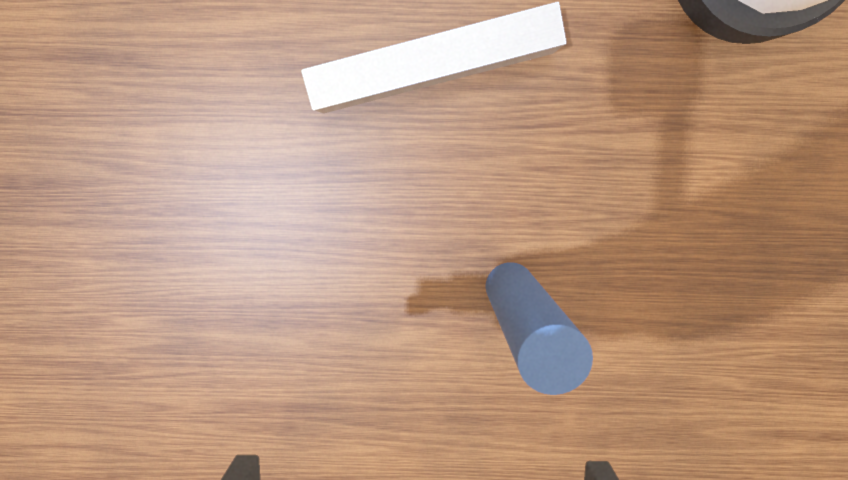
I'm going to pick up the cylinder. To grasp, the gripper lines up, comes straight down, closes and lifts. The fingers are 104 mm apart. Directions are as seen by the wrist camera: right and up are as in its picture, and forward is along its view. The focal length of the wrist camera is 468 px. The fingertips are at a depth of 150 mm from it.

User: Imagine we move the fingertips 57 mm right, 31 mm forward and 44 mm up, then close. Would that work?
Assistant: No
